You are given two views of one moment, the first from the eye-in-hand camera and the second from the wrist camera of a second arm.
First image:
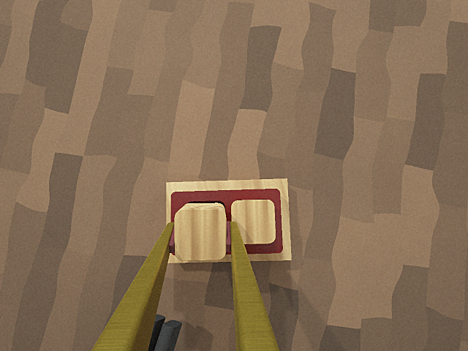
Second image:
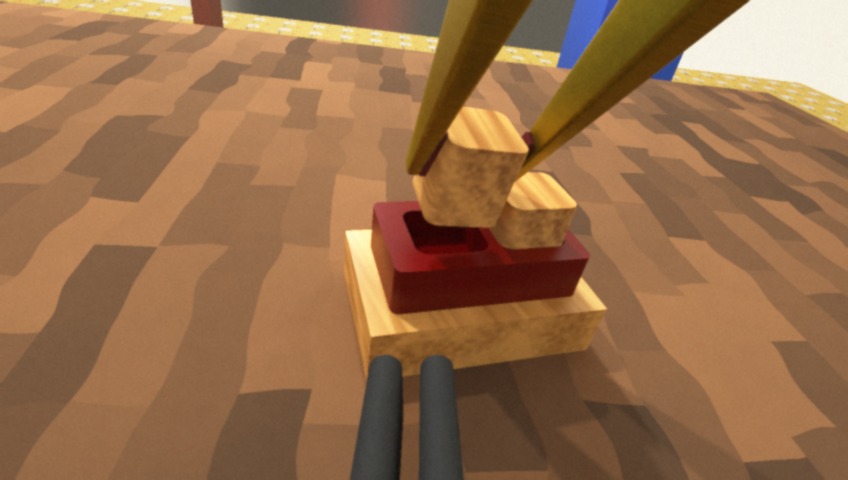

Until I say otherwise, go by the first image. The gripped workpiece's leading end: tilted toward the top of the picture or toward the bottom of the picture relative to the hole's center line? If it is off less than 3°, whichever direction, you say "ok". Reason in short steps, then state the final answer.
Leading end at (203,224)
20 mm back along its center line: (201,231)
If it were straight, that would be at (198,226)
The difference has a component of 4.5 px toward the bottom of the picture
At about 1.93 px/mm, that's 4.5 / 1.93 = 2.3 mm
Its rear end leans asin(2.3 / 20) = 7° that way, so its leading end points toward the top of the picture
Answer: up
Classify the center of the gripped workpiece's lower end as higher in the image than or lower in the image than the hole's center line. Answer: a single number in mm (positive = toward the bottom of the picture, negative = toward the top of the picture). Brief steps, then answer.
Leading end at (203,224), hole at (205,221)
Gap along the axis ≈ 12.2 mm
Pushed straight in, it lands at (206,223)
Its miss has a component of 1.4 px toward the bottom of the picture
Scale that way ≈ 1.57 px/mm
Offset = 1.4 / 1.57 = 0.9 mm
Answer: +0.9
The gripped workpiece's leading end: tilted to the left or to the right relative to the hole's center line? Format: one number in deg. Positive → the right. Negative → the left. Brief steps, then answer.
Leading end at (203,224)
20 mm back along its center line: (201,231)
If it were straight, that would be at (198,226)
The difference has a component of 3.3 px to the right
At about 1.89 px/mm, that's 3.3 / 1.89 = 1.7 mm
Its rear end leans asin(1.7 / 20) = 5° that way, so its leading end points to the left
Answer: -5
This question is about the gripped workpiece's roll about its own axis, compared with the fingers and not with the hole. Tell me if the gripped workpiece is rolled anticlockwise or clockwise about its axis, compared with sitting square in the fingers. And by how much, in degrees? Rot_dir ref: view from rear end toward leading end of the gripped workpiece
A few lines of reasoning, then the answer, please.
Across its leading end, its midline runs from (182,224) to (225,224)
Square in the fingers, that would run from (182,224) to (225,224)
So it's rolled about 0°
Answer: 0°
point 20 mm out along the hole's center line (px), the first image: (200,223)
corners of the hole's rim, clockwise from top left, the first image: (184,201), (225,200), (226,242), (185,243)
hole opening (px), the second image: (444,230)
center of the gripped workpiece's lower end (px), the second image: (453,202)
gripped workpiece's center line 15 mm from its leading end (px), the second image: (466,165)
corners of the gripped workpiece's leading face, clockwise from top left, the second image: (410,177), (476,182), (499,228), (426,225)
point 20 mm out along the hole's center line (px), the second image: (454,180)
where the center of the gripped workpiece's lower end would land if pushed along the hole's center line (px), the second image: (447,231)
